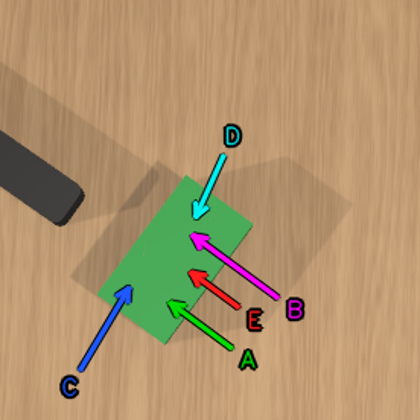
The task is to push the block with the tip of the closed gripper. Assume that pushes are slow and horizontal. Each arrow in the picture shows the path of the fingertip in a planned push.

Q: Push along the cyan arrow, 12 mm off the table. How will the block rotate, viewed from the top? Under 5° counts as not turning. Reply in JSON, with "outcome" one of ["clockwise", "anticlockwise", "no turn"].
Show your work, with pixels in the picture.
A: The push goes from (223, 156) to (196, 216).
In the picture, it goes mostly down.
The center of mass is at (175, 260).
The push's line passes through the center of mass.
Pushing down, through the center of mass, slides it with almost no turn.
Answer: {"outcome": "no turn"}
